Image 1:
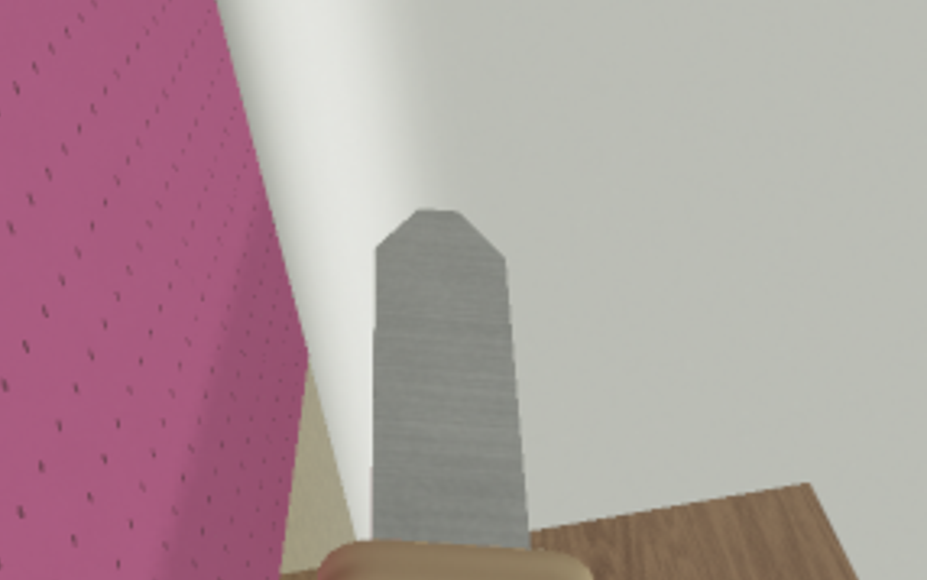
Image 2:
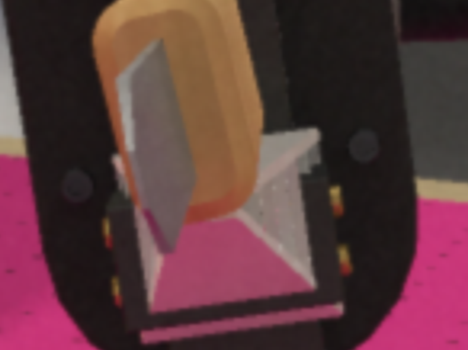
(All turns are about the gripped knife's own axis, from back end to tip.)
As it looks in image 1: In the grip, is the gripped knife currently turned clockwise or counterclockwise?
Clockwise
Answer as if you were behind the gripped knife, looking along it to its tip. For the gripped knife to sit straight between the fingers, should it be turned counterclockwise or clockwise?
Counterclockwise
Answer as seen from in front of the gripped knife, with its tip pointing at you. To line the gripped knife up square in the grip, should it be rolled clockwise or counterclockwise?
Clockwise
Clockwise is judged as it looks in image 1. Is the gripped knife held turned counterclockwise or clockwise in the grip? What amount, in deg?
5° clockwise
